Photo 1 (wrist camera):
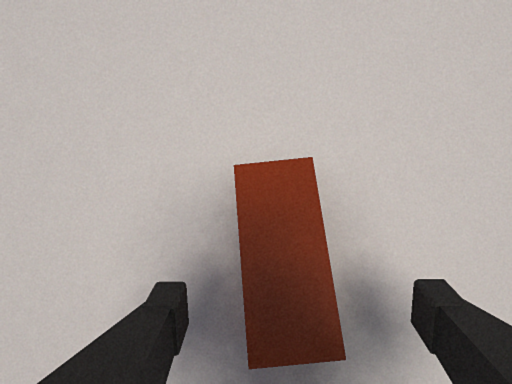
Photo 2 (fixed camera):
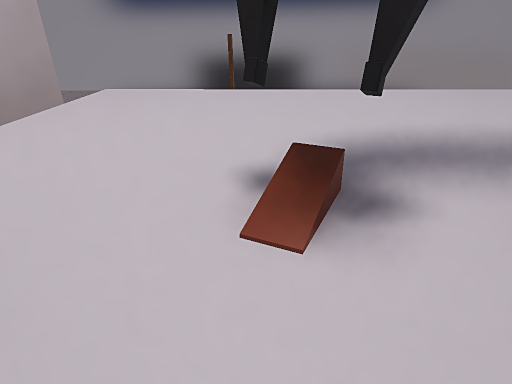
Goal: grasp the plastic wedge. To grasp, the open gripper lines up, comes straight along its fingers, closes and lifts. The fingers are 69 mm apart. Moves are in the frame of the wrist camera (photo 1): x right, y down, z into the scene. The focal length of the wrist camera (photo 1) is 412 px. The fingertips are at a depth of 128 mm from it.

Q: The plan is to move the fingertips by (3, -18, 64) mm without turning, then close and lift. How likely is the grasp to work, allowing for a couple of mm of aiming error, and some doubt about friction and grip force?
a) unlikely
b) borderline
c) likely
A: a
